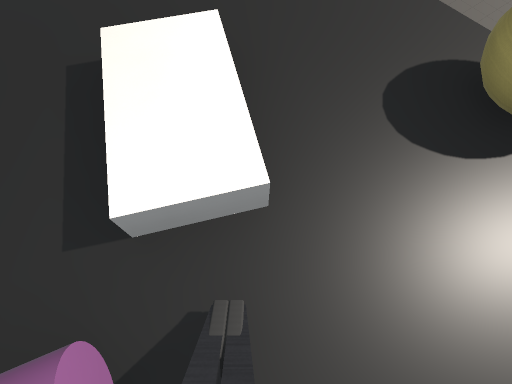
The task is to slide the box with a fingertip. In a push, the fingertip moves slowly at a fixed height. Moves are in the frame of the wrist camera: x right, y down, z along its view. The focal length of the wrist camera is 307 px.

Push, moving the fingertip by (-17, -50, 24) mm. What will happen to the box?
It slides along with almost no turn.
